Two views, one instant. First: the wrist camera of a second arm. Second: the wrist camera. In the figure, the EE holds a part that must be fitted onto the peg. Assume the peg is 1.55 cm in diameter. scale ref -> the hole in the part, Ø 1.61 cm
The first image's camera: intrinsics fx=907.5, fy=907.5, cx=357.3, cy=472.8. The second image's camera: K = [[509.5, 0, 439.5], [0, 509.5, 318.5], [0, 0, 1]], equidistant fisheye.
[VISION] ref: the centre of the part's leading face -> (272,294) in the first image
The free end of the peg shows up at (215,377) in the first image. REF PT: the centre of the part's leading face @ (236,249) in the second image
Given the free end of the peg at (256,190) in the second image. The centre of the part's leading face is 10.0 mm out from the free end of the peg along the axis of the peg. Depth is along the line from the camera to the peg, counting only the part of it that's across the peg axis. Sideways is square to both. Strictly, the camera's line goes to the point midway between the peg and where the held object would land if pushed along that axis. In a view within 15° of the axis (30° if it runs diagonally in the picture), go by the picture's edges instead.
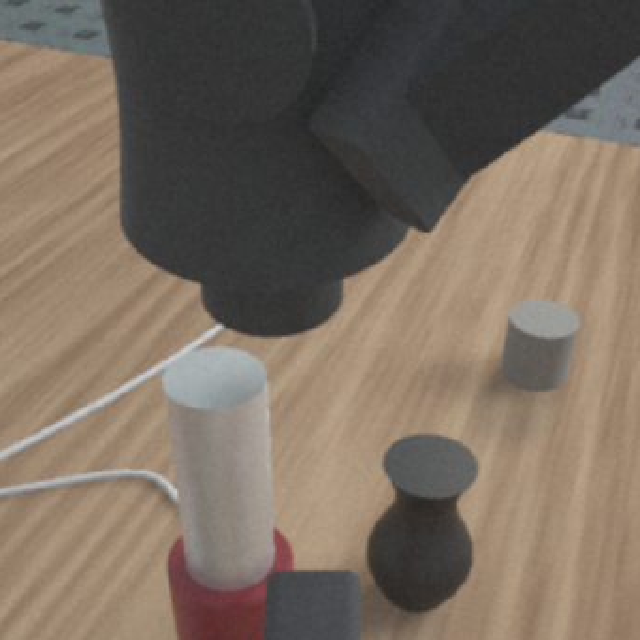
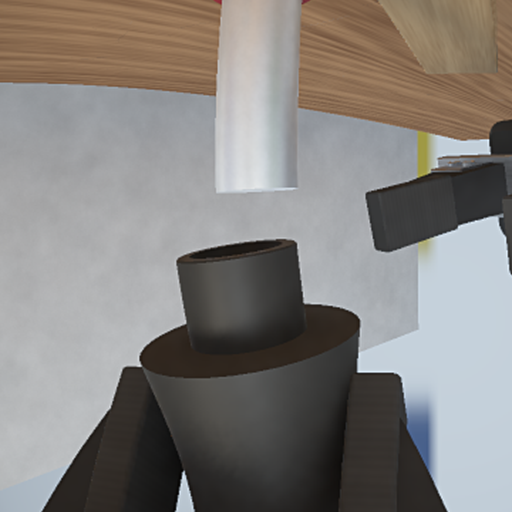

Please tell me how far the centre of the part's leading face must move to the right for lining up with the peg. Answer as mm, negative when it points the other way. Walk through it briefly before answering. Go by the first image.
Leading end at (272,294), peg at (215,377)
Gap along the axis ≈ 10.0 mm
Pushed straight on, it lands at (274,351)
Its miss has a component of 60.7 px to the right
Scale that way ≈ 6.66 px/mm
Offset = 60.7 / 6.66 = 9.1 mm
Answer: -9.1
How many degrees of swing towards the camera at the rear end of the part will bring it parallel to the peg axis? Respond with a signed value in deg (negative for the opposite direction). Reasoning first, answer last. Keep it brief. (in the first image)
If it were straight, the part would be seen about 59° from end-on
It's seen about 54° from end-on
Its rear end leans 59 - 54 = 5° nearer to the camera, so its leading end points further from the camera
Answer: -5
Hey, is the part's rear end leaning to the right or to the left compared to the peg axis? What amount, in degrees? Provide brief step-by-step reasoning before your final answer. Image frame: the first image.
Leading end at (272,294)
30 mm back along its center line: (262,93)
If it were straight, that would be at (267,85)
The difference has a component of 5.6 px to the left
At about 8.12 px/mm, that's 5.6 / 8.12 = 0.7 mm
Its rear end leans asin(0.7 / 30) = 1° that way, so its leading end points to the right
Answer: 1 degree left
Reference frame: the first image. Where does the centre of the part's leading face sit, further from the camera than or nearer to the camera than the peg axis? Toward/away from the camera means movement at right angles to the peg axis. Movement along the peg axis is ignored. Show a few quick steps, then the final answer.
The first image: leading end at (272,294), peg at (215,377)
The second image: leading end at (236,249), peg at (256,190)
Let g be the gap along the axis, d the offset away from the first image's camera, and s the offset to the right in the first image
s ≈ 9.1 mm
In the first image it looks 11.4 mm out along the axis: 0.81 g + 0.59 d - 0.02 s = 11.4
In the second image it looks -3.9 mm across the axis (right is positive): -0.97 d + 0.23 s = -3.9
Solving: g = 9.8 mm, d = 6.2 mm
Answer: Further
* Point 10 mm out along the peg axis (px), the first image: (210,319)
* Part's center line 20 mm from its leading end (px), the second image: (253,362)
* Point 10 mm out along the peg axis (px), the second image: (258,243)
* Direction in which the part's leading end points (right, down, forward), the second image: [-0.06, -0.96, -0.28]
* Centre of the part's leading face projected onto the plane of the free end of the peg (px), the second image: (234,189)
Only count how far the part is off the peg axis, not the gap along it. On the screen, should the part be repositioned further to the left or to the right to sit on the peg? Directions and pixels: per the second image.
It should be repositioned further to the right.
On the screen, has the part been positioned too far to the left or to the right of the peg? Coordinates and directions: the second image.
It has been positioned too far to the left.
